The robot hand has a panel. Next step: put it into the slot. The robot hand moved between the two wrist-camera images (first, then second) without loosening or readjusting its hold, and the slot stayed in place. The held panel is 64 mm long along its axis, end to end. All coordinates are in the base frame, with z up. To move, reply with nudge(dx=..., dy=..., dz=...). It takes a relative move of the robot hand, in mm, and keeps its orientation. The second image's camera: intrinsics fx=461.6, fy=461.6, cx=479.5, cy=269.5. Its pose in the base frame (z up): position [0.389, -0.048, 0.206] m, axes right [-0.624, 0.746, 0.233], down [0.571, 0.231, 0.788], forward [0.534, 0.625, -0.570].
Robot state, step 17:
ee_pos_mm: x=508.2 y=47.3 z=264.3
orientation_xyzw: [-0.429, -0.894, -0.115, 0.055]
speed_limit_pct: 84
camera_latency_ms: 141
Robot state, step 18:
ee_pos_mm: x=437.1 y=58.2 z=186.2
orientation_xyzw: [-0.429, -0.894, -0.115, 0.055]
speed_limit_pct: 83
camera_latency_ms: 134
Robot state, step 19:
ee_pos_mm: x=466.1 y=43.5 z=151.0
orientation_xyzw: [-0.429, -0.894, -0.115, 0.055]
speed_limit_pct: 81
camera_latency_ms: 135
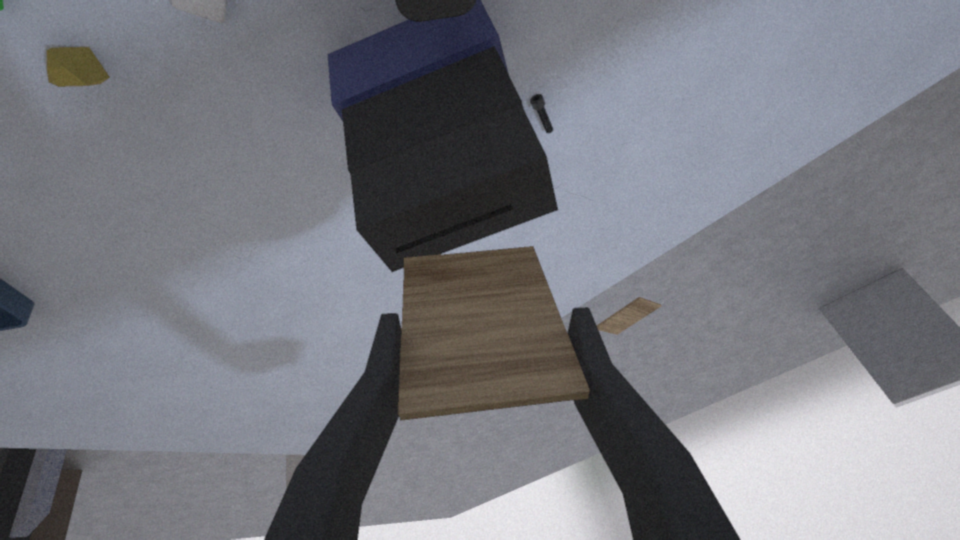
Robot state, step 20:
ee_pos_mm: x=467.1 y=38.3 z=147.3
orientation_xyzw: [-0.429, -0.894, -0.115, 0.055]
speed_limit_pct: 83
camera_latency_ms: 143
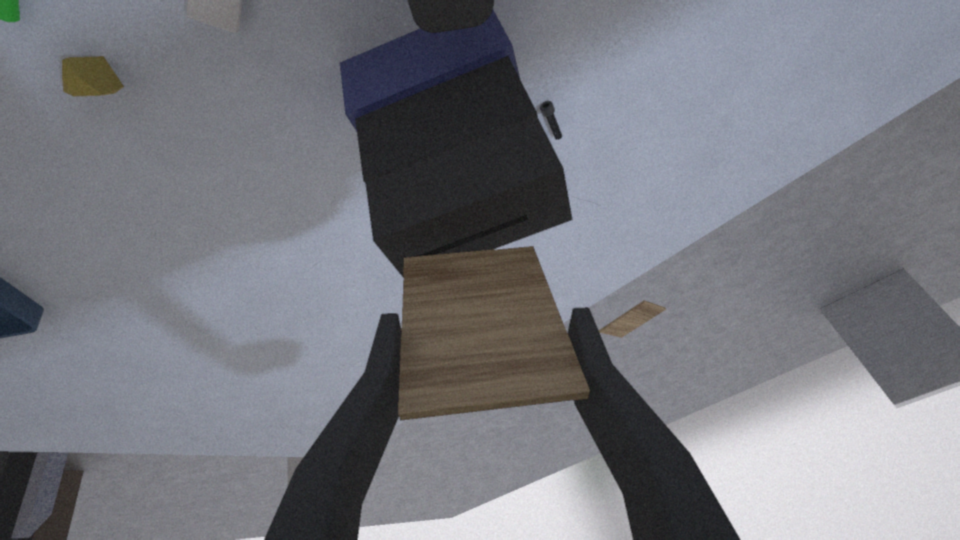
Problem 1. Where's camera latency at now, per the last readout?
143 ms
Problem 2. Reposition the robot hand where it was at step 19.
nudge(dx=-1.0, dy=5.2, dz=3.7)
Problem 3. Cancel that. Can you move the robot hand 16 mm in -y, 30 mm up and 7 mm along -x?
nudge(dx=-7.0, dy=-16.0, dz=30.0)
